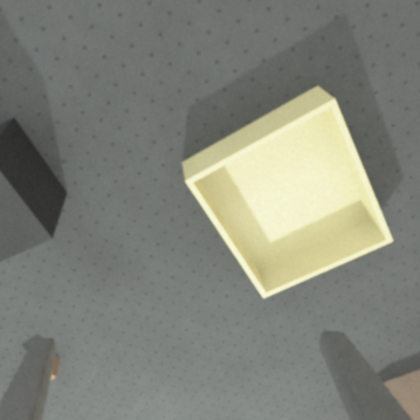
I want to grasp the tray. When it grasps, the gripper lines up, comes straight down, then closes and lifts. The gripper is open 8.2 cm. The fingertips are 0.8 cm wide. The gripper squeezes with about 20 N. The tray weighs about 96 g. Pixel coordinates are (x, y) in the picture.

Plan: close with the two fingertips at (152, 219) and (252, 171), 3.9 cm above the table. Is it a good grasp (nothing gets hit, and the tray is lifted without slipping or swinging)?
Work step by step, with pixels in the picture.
Way in: clear.
Between the pads: nothing. They close 0.7 cm short of it.
Answer: No
